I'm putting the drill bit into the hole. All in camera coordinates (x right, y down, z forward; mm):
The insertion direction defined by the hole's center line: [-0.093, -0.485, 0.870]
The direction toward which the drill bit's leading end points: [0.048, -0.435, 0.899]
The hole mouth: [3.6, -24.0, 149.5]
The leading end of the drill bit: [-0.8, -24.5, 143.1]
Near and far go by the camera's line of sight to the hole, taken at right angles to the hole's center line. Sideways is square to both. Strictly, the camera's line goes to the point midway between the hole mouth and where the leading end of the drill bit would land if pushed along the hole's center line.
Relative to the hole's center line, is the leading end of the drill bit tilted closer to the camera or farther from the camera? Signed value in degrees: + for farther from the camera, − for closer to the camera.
5
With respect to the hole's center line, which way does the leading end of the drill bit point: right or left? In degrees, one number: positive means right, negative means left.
7
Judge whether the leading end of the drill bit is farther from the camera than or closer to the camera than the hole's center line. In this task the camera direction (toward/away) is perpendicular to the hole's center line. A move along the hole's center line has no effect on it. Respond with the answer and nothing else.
Closer
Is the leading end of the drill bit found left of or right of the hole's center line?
Left
